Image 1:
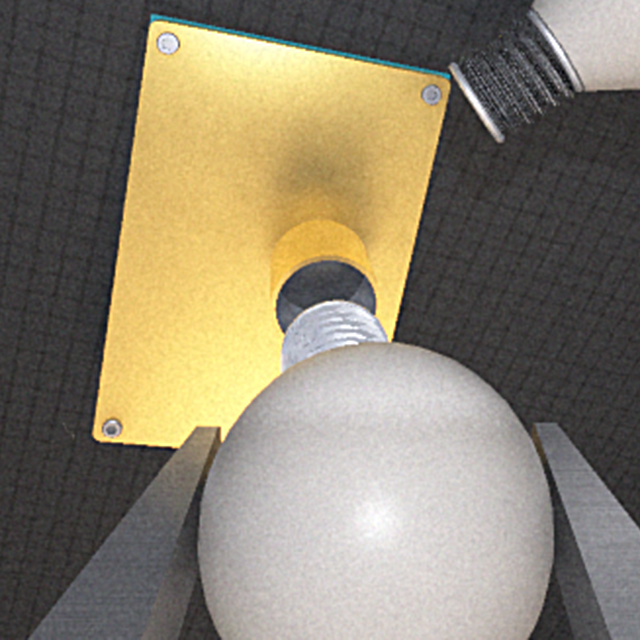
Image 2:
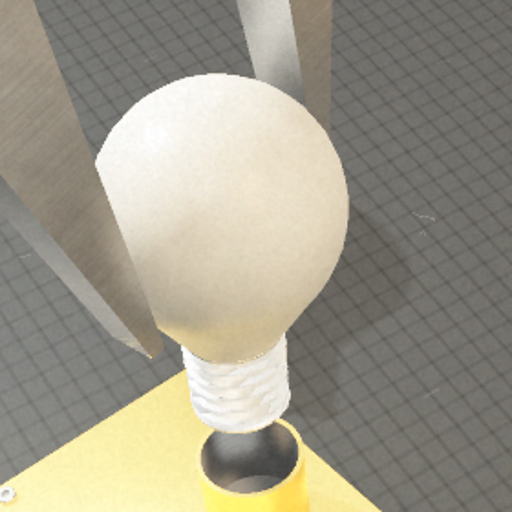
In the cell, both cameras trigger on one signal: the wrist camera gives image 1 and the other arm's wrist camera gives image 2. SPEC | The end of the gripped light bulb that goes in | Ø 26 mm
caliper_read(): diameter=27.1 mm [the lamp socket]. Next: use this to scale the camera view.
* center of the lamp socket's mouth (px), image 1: [326, 307]
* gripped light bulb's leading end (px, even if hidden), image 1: [333, 347]
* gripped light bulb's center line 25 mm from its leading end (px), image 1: [348, 404]
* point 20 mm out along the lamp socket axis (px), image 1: [332, 343]
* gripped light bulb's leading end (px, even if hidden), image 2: [240, 399]
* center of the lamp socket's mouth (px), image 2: [249, 454]
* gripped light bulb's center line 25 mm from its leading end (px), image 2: [231, 327]
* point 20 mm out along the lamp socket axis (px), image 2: [241, 405]
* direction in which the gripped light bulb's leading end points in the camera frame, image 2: [0.11, 0.63, 0.77]
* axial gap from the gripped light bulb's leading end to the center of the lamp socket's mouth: 22 mm
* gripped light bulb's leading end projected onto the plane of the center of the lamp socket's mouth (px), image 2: [249, 454]
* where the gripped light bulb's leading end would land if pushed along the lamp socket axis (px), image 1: [326, 307]
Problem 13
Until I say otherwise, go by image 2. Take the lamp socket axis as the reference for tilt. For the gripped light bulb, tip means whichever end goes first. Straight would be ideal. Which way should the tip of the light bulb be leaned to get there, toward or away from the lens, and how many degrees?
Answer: Away from the lens, 2°
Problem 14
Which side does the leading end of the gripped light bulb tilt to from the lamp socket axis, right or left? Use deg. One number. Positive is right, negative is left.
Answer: -1
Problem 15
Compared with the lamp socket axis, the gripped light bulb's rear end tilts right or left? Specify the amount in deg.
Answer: 1° right
